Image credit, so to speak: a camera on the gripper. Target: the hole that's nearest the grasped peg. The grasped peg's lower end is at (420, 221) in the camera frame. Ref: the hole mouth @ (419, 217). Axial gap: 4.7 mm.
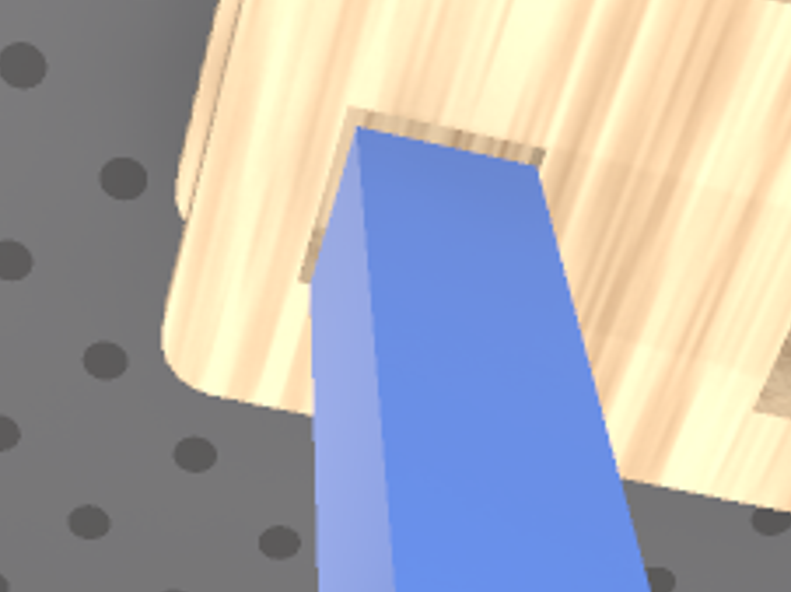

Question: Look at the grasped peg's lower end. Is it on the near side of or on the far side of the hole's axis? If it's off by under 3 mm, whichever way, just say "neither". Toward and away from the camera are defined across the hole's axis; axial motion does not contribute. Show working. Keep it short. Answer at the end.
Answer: Tip at (420, 221), hole at (419, 217)
Gap along the axis ≈ 4.7 mm
Pushed straight in, it lands at (416, 198)
Its miss has a component of 18.4 px to the near side
Scale that way ≈ 9.39 px/mm
Offset = 18.4 / 9.39 = 2.0 mm
Final answer: neither

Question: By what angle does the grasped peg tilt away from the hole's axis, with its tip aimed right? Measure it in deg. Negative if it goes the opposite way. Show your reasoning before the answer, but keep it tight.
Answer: Tip at (420, 221)
50 mm back along its center line: (466, 558)
If it were straight, that would be at (469, 558)
The difference has a component of 3.1 px left
At about 14.51 px/mm, that's 3.1 / 14.51 = 0.2 mm
Its tail end leans asin(0.2 / 50) = 0° that way
Final answer: 0

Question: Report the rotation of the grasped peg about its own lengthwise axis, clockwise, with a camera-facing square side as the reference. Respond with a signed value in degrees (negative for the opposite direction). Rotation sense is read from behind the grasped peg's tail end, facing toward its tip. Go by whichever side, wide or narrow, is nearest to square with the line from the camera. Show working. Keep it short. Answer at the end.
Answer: Across its tip, its midline runs from (342, 205) to (496, 238)
Square to the camera, that would run from (341, 233) to (499, 210)
So it's rolled about 23° clockwise
Final answer: 23

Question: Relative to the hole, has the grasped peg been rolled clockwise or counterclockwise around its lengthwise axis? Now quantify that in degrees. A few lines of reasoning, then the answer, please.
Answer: Across its tip, its midline runs from (342, 205) to (496, 238)
Matched to the hole, that would run from (342, 205) to (496, 238)
So it's rolled about 0°
Final answer: 0°
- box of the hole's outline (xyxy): [297, 105, 547, 321]
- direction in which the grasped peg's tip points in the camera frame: [0.02, -0.54, 0.84]
